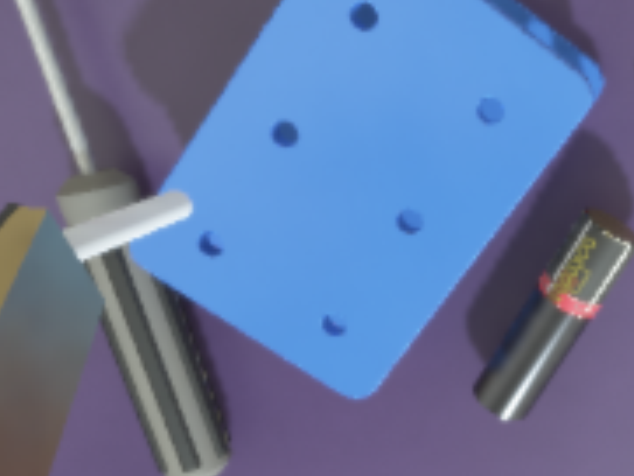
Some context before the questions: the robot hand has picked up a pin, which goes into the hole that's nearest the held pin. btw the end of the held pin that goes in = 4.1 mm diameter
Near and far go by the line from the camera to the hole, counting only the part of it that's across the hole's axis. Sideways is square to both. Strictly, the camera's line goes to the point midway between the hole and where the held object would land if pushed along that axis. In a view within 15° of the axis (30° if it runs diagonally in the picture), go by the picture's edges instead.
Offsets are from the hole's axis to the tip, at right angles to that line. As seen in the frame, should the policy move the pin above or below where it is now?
Above

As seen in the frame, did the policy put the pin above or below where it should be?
Below

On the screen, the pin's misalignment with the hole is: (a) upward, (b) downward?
(b) downward
